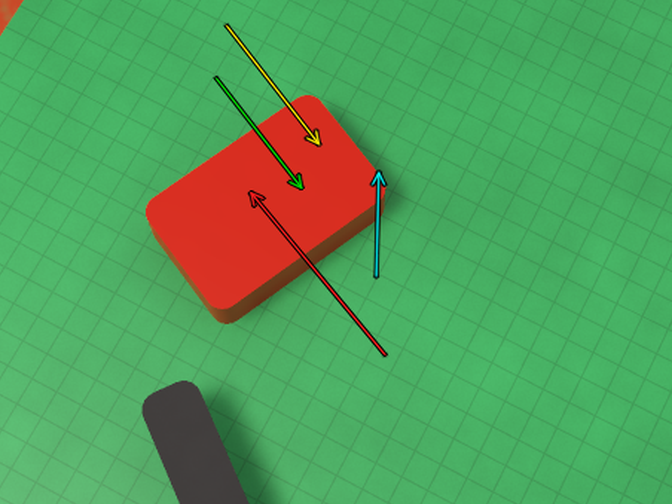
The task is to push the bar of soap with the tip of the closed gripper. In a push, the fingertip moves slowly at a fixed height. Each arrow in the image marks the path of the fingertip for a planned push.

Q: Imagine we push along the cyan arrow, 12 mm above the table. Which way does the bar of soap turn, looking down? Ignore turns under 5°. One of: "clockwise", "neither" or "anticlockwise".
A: anticlockwise
